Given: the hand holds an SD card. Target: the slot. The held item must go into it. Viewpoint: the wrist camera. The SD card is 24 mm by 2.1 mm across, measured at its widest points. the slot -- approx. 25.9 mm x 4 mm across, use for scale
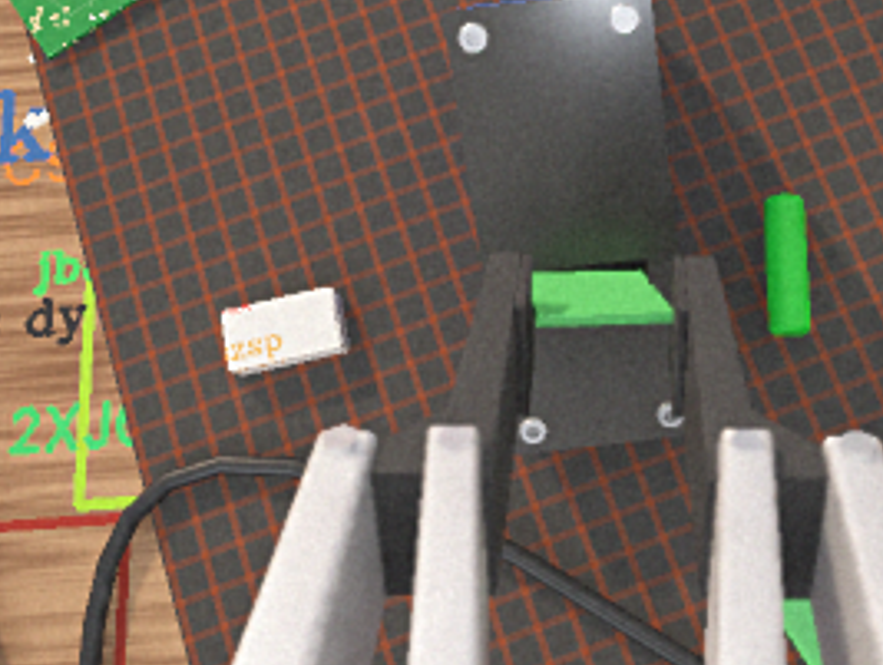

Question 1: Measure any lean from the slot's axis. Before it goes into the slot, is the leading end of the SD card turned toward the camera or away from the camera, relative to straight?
away
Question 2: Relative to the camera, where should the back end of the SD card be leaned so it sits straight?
Away from the camera
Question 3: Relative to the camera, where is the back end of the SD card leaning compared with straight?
Toward the camera
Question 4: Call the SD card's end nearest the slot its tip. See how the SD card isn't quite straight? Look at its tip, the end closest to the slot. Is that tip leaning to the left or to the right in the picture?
Left
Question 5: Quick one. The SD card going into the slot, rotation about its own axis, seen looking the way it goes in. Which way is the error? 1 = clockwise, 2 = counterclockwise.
1
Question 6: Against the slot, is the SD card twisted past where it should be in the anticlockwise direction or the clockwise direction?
clockwise
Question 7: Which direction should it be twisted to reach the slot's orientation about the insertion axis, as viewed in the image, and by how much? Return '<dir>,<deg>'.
counterclockwise,8
